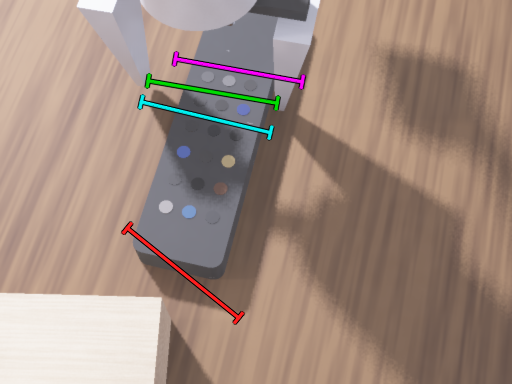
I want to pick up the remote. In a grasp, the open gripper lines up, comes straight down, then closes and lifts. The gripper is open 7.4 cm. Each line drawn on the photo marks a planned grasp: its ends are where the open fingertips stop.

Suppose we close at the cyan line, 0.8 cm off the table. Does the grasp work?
Yes.
